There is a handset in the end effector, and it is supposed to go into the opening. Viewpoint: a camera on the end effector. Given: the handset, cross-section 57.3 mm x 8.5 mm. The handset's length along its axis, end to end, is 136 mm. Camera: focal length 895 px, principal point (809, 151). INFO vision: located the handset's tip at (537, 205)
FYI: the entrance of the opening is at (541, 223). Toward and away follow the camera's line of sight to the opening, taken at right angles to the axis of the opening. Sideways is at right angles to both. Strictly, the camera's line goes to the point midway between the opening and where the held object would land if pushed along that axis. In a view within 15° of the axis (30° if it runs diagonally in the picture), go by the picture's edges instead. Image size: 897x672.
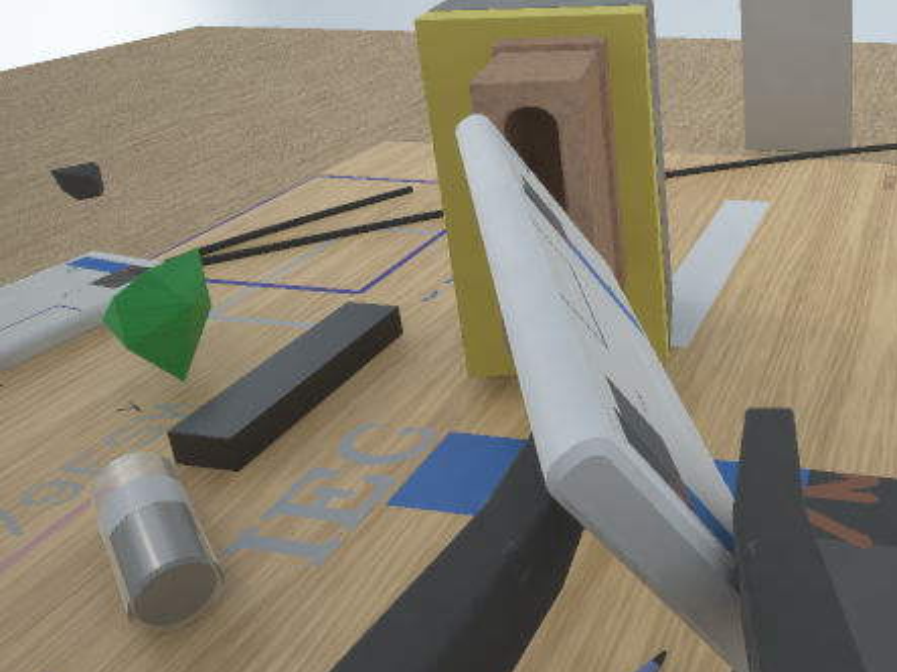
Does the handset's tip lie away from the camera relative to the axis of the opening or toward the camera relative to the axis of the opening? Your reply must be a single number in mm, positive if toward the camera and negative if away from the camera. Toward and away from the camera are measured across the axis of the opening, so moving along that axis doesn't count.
+6.7

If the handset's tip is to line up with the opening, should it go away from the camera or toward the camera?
Away

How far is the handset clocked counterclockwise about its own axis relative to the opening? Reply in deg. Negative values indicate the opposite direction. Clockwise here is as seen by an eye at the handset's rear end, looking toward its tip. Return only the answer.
+29

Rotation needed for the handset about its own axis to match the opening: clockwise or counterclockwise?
Clockwise

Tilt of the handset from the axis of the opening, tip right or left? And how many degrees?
16° left

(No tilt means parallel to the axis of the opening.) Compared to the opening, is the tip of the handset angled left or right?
Left.

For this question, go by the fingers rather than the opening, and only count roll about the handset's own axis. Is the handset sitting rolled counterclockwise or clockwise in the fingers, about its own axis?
Counterclockwise

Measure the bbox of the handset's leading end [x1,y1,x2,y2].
[462, 119, 603, 281]

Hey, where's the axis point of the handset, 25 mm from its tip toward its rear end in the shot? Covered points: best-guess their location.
(553, 243)

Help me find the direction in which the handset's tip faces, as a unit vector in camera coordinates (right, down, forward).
[-0.41, -0.30, 0.86]

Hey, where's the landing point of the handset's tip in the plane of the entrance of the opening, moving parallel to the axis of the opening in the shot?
(540, 197)
